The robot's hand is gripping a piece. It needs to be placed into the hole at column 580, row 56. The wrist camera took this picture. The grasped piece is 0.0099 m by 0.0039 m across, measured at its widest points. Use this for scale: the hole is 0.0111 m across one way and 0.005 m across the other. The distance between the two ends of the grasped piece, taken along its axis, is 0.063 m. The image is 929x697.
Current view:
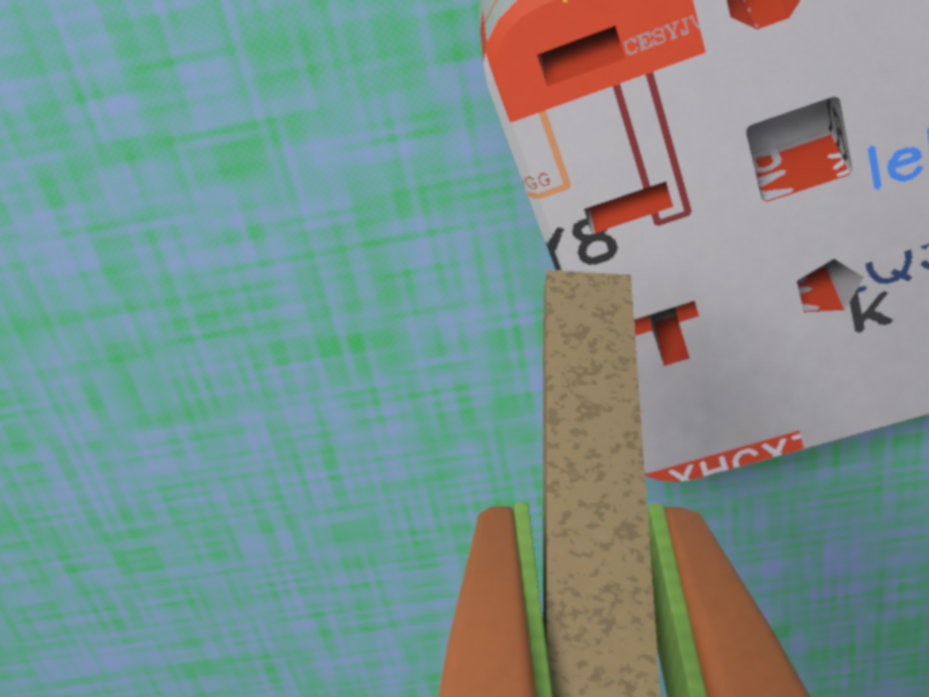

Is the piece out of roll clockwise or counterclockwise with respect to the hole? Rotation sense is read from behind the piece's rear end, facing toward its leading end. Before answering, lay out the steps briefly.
Across its leading end, its midline runs from x=549, y=280 to x=623, y=284
Matched to the hole, that would run from x=550, y=291 to x=623, y=272
So it's rolled about 23° clockwise
=> Clockwise
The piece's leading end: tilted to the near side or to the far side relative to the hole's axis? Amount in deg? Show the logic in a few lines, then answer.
Leading end at x=586, y=282
50 mm back along its center line: x=597, y=609
If it were straight, that would be at x=643, y=587
The difference has a component of 15.1 px to the far side
At about 7.26 px/mm, that's 15.1 / 7.26 = 2.1 mm
Its rear end leans asin(2.1 / 50) = 2° that way, so its leading end points to the near side
=> 2° to the near side
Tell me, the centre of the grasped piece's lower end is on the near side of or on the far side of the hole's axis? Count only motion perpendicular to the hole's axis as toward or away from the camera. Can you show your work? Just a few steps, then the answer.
Leading end at x=586, y=282, hole at x=580, y=56
Gap along the axis ≈ 40.4 mm
Pushed straight in, it lands at x=556, y=120
Its miss has a component of 55.4 px to the far side
Scale that way ≈ 6.7 px/mm
Offset = 55.4 / 6.7 = 8.3 mm
=> Far side
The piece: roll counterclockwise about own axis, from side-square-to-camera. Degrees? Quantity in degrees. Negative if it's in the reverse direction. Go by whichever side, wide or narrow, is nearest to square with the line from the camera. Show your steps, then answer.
Across its leading end, its midline runs from x=549, y=280 to x=623, y=284
Square to the camera, that would run from x=549, y=284 to x=624, y=280
So it's rolled about 8° clockwise
=> -8
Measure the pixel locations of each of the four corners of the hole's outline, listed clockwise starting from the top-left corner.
x=536, y=54, x=615, y=25, x=625, y=58, x=547, y=86
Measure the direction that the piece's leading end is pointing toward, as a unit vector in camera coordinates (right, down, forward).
[0.08, -0.73, 0.68]
